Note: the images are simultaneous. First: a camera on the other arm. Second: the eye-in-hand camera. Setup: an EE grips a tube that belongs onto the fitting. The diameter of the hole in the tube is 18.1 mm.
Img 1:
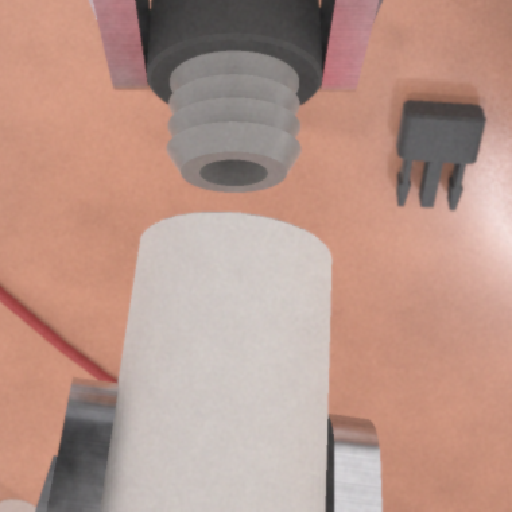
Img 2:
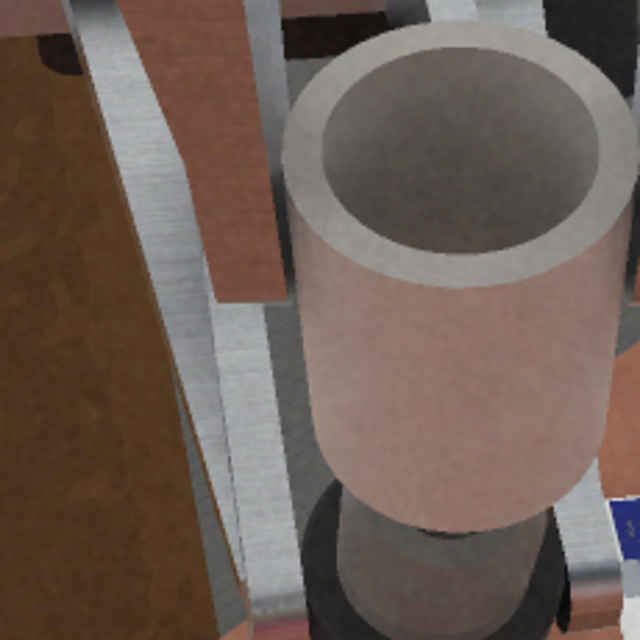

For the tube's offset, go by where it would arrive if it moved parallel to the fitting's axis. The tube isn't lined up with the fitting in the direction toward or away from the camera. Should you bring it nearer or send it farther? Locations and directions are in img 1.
Farther

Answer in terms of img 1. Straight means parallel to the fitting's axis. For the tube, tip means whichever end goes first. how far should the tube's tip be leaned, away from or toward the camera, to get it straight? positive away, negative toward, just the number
-5°

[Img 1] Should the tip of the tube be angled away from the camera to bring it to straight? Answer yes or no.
no

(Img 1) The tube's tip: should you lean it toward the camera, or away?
toward

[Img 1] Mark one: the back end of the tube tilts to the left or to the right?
left

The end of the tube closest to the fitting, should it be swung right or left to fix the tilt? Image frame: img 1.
It should be swung left.
